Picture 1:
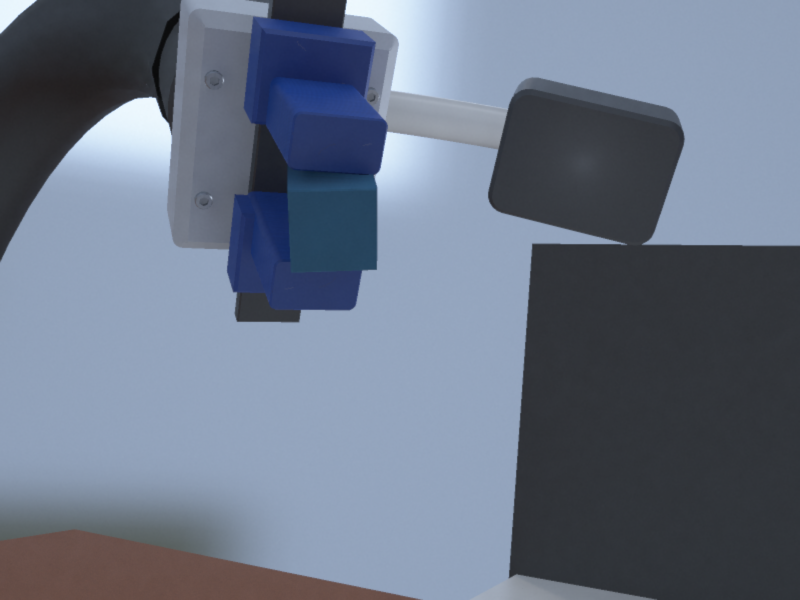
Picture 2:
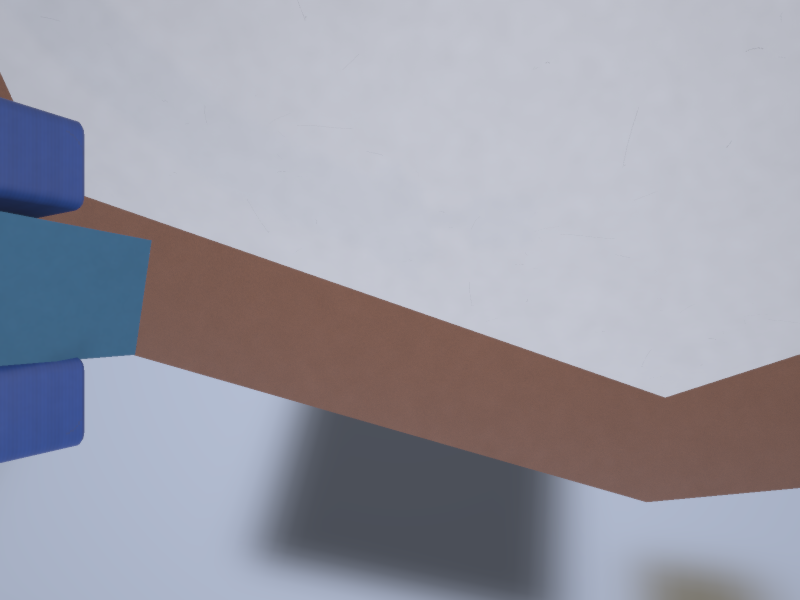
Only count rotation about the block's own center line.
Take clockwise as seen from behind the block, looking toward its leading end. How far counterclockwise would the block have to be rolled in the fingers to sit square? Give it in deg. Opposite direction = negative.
9
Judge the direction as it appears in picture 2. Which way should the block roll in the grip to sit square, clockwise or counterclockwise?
counterclockwise
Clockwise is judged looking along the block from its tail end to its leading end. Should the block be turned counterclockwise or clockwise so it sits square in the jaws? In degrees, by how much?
counterclockwise, 9°
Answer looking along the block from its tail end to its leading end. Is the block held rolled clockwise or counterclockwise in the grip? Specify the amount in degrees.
clockwise, 9°
